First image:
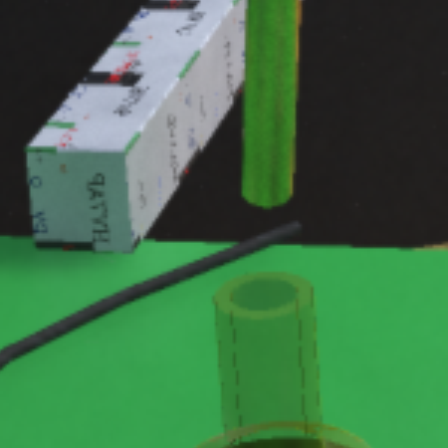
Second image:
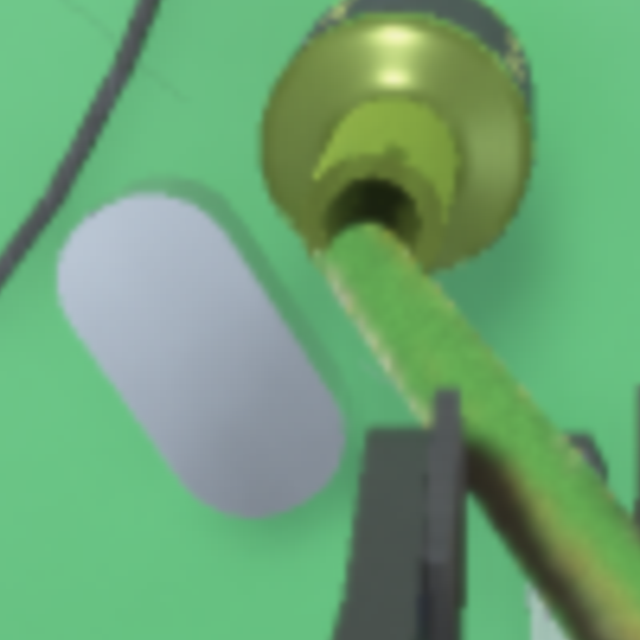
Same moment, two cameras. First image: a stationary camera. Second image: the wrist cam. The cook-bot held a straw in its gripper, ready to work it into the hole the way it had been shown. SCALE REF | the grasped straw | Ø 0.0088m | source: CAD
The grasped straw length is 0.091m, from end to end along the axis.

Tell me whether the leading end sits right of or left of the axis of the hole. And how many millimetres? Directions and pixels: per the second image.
Right, 0.6 mm

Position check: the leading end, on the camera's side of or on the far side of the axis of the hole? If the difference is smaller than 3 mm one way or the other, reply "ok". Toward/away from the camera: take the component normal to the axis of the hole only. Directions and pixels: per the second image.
ok

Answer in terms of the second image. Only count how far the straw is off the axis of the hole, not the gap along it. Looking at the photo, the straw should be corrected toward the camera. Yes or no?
No

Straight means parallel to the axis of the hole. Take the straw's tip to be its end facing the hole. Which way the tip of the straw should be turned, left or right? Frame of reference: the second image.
It should be turned to the right.

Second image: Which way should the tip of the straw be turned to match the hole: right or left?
Right
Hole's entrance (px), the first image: [264, 294]
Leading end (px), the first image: [266, 189]
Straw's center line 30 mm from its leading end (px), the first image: [271, 53]
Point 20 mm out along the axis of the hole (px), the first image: [257, 189]
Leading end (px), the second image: [365, 263]
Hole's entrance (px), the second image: [372, 224]
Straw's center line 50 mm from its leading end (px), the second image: [497, 440]
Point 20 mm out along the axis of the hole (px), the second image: [355, 276]
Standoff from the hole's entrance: 20.2 mm
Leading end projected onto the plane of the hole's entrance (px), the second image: [381, 212]
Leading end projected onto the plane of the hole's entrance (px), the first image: [273, 295]

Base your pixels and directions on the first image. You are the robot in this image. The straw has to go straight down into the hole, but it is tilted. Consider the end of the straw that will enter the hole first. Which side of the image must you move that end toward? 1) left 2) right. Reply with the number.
2

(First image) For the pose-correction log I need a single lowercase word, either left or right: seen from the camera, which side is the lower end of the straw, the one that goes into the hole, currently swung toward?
left

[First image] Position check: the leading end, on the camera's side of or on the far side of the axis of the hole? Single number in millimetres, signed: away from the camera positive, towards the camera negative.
-0.7
